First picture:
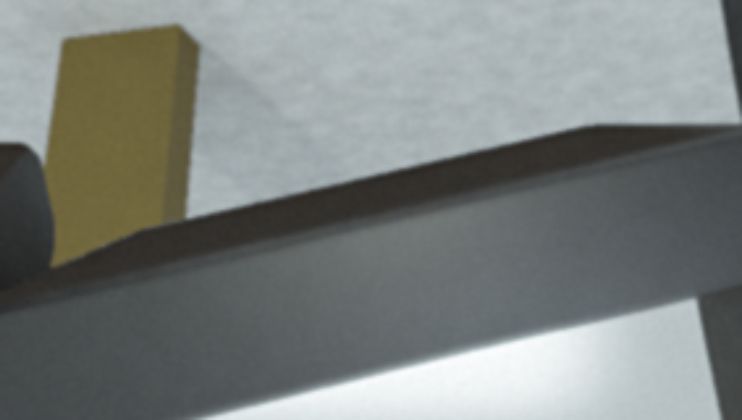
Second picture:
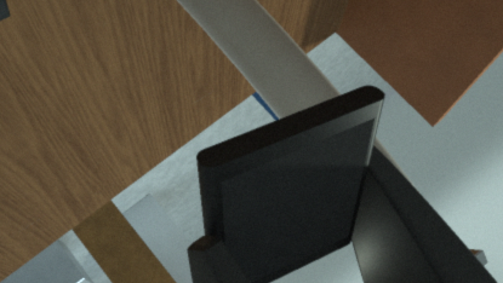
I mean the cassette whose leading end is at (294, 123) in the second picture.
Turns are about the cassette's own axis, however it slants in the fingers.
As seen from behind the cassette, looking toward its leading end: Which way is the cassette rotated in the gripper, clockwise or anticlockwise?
anticlockwise

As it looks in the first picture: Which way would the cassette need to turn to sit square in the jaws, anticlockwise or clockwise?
clockwise

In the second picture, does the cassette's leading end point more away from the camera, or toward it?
toward

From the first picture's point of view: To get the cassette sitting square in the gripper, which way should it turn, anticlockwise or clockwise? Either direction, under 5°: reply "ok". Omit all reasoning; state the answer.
clockwise
